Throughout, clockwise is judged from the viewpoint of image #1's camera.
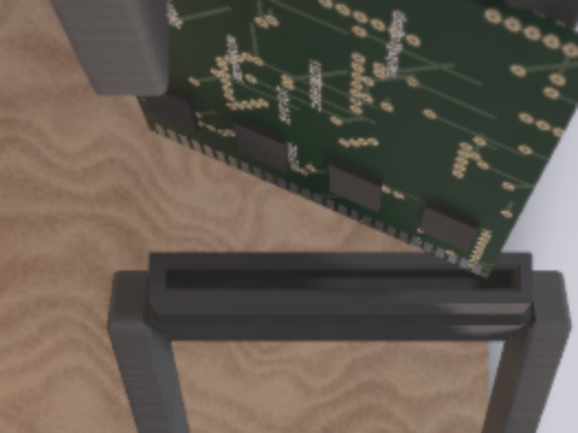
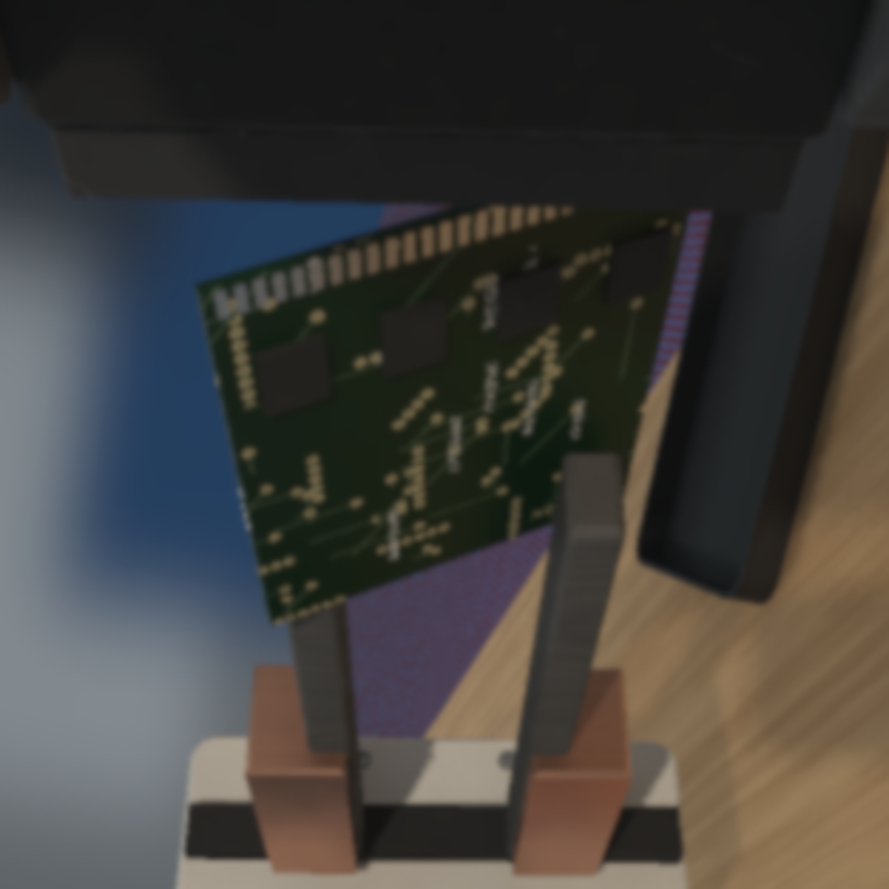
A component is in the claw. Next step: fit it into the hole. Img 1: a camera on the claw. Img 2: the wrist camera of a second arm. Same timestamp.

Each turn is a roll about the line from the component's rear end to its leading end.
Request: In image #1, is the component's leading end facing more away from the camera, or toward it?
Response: Away
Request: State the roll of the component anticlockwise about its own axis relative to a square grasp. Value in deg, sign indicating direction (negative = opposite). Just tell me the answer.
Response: -24
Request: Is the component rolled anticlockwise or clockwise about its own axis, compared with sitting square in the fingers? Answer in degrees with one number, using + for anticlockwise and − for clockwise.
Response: -24
